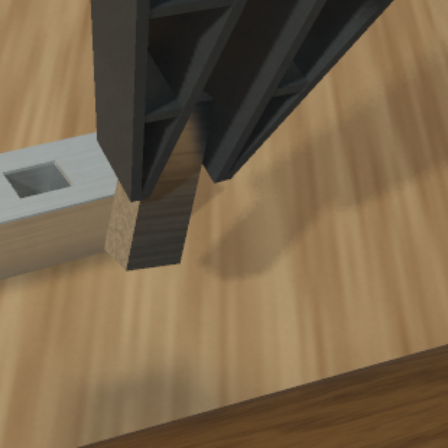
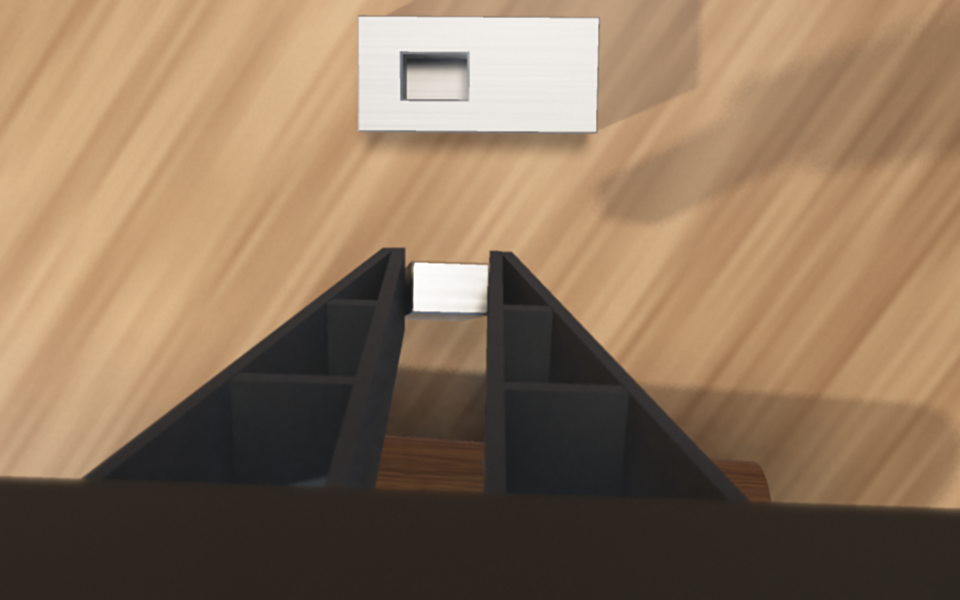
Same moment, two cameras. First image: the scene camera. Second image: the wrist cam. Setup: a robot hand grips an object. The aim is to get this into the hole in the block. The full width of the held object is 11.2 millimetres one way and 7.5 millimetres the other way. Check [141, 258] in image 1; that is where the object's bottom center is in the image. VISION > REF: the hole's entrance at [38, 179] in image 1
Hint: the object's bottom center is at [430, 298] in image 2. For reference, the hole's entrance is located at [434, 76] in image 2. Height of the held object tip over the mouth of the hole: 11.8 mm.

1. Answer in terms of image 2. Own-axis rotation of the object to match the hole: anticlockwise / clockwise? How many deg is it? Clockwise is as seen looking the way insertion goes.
1° anticlockwise
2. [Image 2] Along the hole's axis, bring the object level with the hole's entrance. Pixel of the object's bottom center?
[434, 289]
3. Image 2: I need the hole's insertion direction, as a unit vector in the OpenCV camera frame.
[0.01, -0.14, 0.99]
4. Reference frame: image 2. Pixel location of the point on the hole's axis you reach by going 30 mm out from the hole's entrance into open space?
[425, 64]
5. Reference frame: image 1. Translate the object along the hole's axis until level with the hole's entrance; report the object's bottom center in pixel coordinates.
[131, 305]
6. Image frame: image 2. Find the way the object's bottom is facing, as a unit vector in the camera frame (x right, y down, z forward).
[-0.13, 0.05, 0.99]
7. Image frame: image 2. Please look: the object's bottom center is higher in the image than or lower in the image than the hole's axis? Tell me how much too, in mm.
37.9 mm lower
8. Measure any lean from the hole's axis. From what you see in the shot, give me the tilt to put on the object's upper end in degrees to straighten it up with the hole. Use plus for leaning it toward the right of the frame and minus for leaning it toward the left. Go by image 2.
-8°
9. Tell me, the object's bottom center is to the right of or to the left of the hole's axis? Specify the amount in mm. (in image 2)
0.3 mm left
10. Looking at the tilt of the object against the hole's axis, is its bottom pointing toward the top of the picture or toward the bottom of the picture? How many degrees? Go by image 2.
11° down
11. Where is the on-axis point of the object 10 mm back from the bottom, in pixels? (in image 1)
[151, 207]
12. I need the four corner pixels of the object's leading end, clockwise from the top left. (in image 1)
[103, 251], [157, 244], [179, 265], [125, 272]
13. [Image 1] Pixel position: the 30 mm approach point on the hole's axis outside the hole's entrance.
[54, 57]
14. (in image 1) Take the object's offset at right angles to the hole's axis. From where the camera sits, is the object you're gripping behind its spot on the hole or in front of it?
In front
